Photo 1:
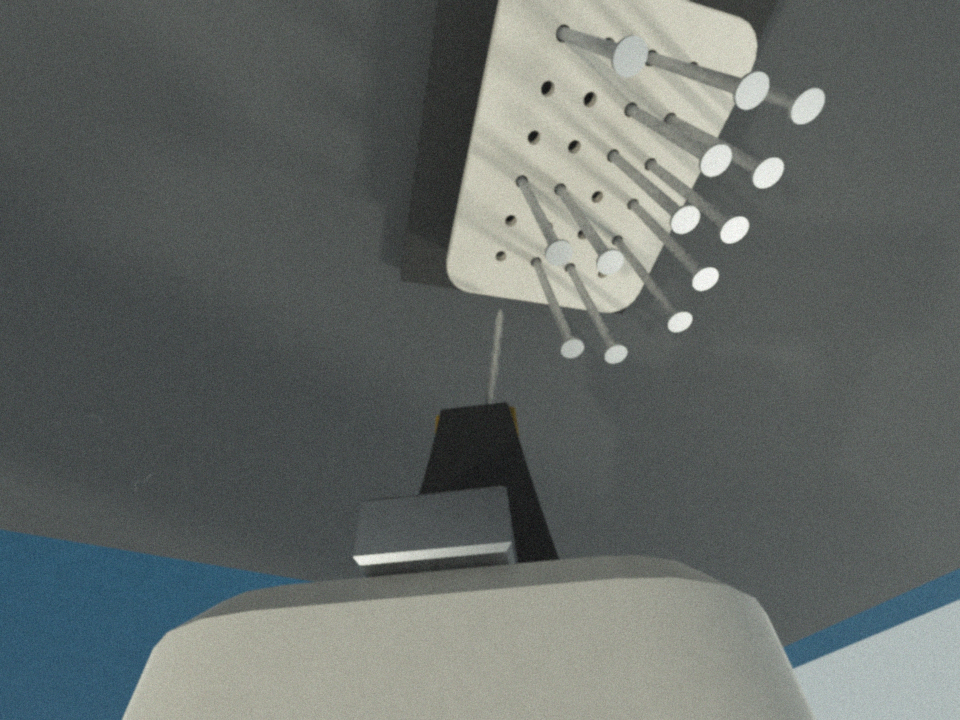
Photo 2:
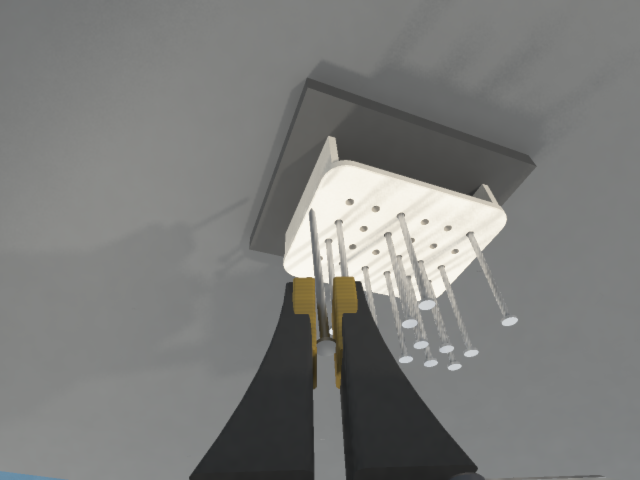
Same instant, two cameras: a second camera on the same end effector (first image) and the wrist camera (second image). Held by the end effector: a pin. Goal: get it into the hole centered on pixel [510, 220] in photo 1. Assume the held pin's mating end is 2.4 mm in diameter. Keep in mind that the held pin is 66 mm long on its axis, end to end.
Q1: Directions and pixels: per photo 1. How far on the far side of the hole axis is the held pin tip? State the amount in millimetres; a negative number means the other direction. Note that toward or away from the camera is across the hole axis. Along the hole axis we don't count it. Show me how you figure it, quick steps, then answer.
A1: Photo 1: tip at (500, 309), hole at (510, 220)
Photo 2: tip at (311, 208), hole at (375, 209)
Let g be the gap along the axis, d the offset away from photo 1's camera, and s the offset to the right in photo 1
s ≈ -10.5 mm
In photo 1 it looks 23.1 mm out along the axis: 0.41 g + 0.91 d + 0.08 s = 23.1
In photo 2 it looks -5.7 mm out along the axis: 0.67 g - 0.07 d + 0.74 s = -5.7
Solving: g = 5.6 mm, d = 23.8 mm
Answer: 23.8
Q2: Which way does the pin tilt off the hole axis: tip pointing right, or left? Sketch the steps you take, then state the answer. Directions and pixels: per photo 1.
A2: Tip at (500, 309)
30 mm back along its center line: (493, 372)
If it were straight, that would be at (516, 372)
The difference has a component of 22.1 px left
At about 3.85 px/mm, that's 22.1 / 3.85 = 5.7 mm
Its rear end leans asin(5.7 / 30) = 11° that way, so its tip points right
Answer: Right
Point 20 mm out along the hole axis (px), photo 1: (523, 252)
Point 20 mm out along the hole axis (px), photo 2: (384, 245)
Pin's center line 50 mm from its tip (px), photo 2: (321, 300)
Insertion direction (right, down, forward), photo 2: [-0.05, -0.71, 0.71]
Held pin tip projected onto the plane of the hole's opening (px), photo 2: (310, 198)
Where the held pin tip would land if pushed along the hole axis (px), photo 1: (498, 299)
